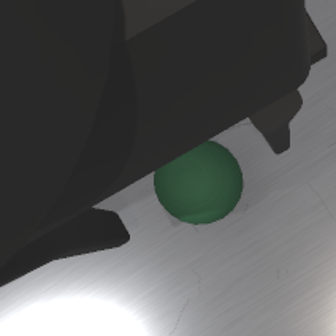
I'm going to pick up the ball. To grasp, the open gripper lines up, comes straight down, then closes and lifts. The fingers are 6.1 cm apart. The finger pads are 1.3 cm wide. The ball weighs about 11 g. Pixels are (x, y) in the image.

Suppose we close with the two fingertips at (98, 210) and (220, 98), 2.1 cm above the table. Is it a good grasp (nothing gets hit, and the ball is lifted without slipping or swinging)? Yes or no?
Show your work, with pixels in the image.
Way in: clear.
The fingers overlap it by 0.8 cm from their tips.
They meet a corner or a slope.
That's too steep for friction to hold.
Answer: No
